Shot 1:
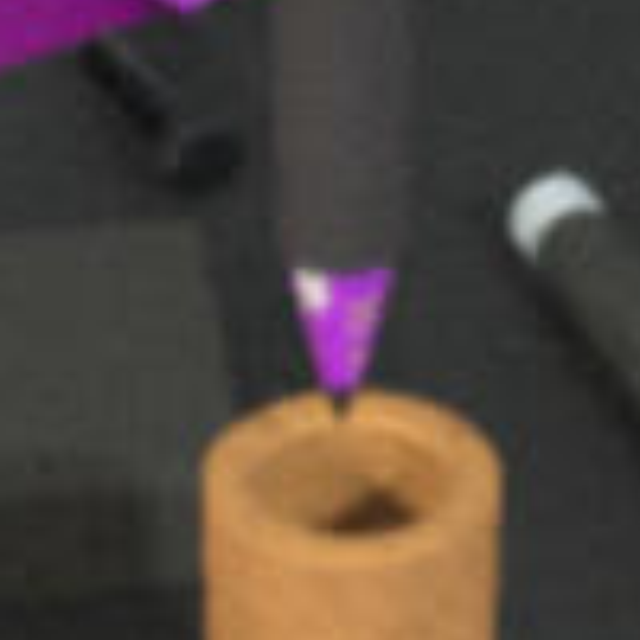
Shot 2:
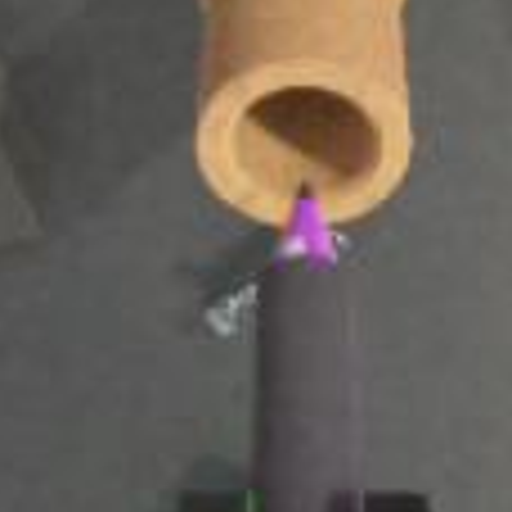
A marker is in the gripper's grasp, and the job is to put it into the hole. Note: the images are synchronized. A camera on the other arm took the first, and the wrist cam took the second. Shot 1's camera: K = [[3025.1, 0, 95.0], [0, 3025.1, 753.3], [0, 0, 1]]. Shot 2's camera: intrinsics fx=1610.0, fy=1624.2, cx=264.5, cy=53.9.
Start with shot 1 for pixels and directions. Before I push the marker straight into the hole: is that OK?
Yes. It's lined up and straight, so slide it straight in.
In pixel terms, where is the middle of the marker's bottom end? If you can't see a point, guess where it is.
(341, 419)
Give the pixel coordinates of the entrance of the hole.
(350, 472)
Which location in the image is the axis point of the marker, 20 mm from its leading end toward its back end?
(341, 244)
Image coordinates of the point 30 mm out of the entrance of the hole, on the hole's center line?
(351, 211)
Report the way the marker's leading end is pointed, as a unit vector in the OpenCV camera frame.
[0.05, 0.76, 0.64]
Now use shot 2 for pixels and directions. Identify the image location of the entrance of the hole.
(302, 148)
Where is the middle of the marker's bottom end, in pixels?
(304, 184)
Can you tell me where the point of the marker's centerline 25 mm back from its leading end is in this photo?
(304, 318)
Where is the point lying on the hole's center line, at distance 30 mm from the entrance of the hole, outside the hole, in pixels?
(302, 304)
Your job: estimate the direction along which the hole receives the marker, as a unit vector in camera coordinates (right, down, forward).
[0.02, -0.59, 0.81]
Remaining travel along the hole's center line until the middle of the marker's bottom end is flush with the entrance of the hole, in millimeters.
6.5 mm
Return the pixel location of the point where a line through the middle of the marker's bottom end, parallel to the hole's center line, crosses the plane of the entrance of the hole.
(304, 153)
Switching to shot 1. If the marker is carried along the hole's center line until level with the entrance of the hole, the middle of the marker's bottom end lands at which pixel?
(341, 473)
